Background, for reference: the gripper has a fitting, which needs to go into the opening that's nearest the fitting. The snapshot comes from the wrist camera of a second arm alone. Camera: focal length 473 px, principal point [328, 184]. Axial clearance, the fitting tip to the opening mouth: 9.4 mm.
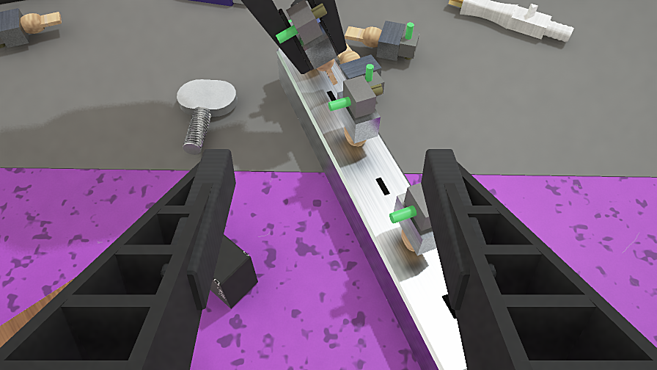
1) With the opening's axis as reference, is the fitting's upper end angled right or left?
Left

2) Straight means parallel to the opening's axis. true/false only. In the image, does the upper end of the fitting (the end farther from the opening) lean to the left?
true

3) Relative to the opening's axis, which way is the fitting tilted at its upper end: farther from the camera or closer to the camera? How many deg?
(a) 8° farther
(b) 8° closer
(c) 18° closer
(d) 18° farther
b

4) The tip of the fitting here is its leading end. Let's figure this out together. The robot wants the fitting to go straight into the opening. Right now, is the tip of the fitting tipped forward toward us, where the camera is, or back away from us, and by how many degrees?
Back away from us, 8 degrees.

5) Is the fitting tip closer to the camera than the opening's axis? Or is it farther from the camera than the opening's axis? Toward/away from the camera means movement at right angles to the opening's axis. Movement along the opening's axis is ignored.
Farther
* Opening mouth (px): [332, 97]
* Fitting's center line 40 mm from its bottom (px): [303, 20]
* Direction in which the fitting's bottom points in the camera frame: [0.32, 0.43, 0.85]
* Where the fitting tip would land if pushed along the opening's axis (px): [332, 92]
